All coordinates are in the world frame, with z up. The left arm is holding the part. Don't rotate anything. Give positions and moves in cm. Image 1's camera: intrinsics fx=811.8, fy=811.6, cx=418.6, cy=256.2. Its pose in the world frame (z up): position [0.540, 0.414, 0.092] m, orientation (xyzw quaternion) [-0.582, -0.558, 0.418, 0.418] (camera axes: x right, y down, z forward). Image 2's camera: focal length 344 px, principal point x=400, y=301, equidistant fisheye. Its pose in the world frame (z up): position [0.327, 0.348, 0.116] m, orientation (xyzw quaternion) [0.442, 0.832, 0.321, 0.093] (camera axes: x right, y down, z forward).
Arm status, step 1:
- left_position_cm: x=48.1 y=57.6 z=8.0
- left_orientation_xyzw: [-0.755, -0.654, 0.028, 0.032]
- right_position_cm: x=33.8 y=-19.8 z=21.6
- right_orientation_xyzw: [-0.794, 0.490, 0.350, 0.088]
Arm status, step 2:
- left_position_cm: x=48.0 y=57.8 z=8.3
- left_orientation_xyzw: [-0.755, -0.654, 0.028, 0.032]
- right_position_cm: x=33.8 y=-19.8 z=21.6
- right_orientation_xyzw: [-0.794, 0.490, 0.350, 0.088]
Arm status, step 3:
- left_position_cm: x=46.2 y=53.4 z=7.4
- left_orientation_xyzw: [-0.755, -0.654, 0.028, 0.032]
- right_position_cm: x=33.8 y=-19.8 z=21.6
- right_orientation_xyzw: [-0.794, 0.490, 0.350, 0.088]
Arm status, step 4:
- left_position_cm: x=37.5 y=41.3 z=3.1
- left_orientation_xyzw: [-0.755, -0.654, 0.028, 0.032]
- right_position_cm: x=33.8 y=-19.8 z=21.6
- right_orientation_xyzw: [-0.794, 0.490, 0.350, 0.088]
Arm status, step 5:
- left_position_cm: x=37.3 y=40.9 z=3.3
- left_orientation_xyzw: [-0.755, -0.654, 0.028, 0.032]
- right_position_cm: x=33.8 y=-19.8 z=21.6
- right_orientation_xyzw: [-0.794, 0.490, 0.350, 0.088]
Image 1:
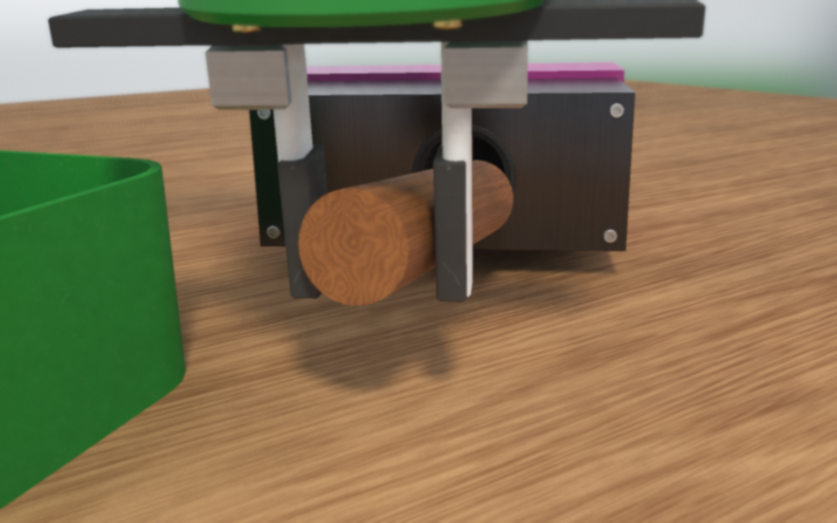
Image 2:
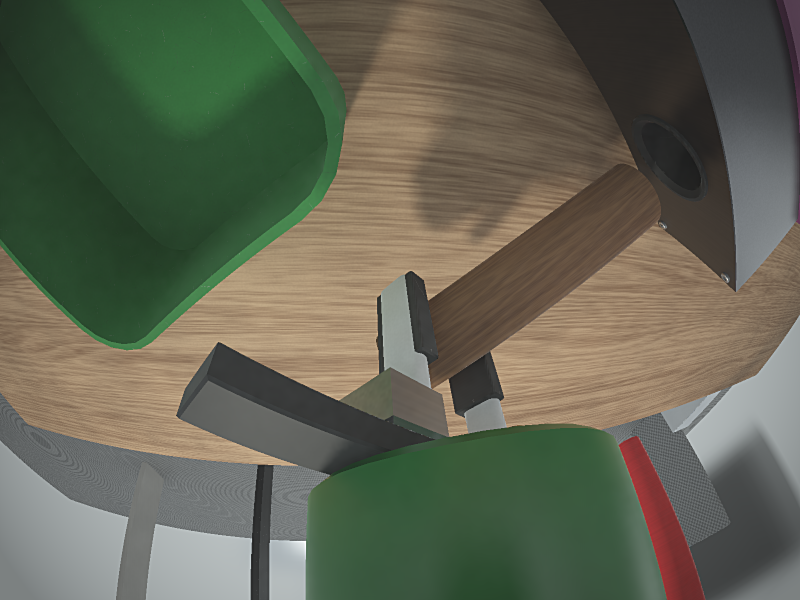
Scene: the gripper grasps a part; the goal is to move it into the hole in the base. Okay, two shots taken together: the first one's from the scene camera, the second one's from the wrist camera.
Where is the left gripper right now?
x=37.3 y=40.9 z=3.3
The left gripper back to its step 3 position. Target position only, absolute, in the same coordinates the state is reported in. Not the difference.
x=46.2 y=53.4 z=7.4
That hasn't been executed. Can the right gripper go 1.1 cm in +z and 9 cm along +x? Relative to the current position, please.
x=9.0 y=0.0 z=1.1
